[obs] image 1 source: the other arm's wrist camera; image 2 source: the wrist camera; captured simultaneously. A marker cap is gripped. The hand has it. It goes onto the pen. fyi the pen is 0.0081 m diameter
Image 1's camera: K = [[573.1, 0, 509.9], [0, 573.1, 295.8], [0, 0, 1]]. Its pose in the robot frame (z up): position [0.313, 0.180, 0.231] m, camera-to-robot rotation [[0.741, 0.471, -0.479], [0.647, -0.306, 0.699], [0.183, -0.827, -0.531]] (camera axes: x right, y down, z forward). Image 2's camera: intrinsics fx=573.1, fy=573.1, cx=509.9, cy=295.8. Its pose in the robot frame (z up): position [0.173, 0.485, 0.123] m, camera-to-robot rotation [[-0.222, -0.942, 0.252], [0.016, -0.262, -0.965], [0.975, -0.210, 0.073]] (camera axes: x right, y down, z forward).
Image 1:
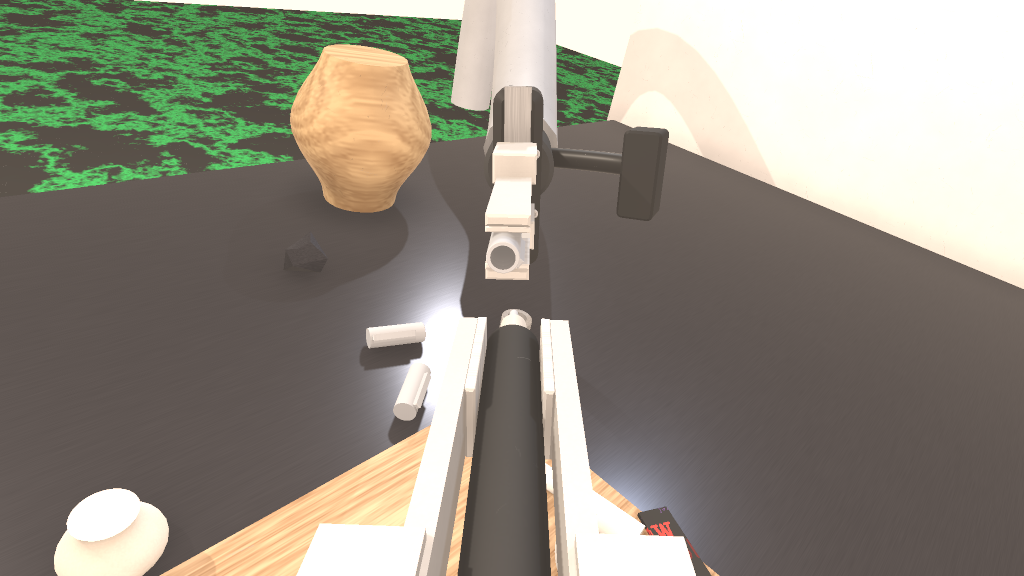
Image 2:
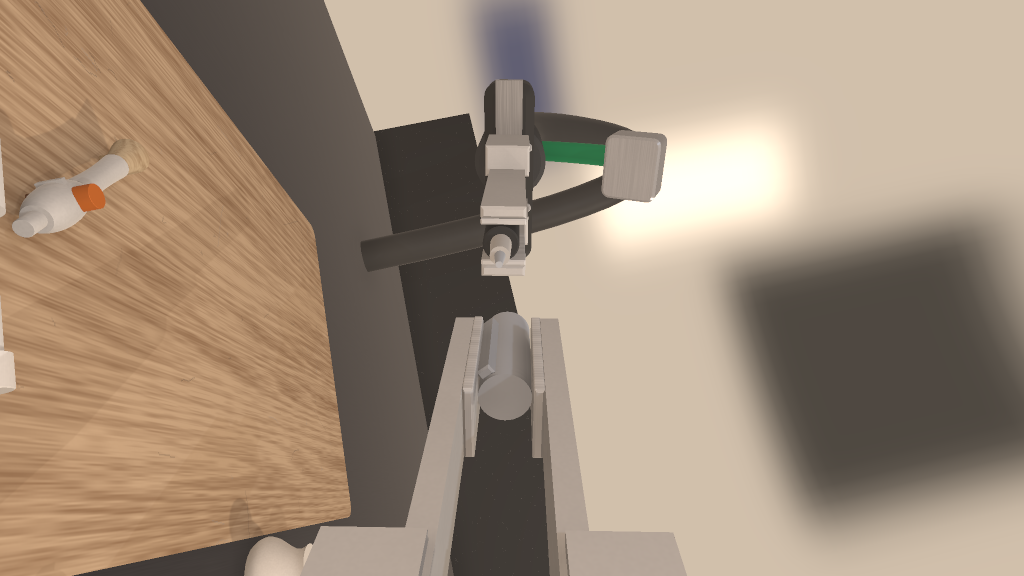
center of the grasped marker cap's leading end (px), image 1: (502, 257)
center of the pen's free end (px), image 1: (513, 313)
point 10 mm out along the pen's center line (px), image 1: (514, 300)
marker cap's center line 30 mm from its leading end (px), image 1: (506, 233)
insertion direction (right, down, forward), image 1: [-0.02, 0.39, -0.92]
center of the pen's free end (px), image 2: (499, 264)
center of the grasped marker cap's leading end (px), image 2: (507, 331)
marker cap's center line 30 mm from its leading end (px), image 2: (505, 388)
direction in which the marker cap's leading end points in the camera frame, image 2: [0.01, -0.39, 0.92]
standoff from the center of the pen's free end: 40.1 mm
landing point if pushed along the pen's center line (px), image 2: (509, 277)
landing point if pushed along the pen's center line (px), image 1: (498, 301)

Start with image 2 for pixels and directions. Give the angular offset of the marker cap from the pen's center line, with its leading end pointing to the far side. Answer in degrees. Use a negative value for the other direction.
1.2

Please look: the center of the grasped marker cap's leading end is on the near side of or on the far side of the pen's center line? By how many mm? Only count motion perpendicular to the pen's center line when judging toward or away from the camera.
far side, 4.5 mm

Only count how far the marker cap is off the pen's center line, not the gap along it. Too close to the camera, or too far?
Too far.

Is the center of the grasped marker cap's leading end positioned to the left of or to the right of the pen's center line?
right

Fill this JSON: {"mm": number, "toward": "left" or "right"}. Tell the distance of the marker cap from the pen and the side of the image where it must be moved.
{"mm": 4.0, "toward": "left"}
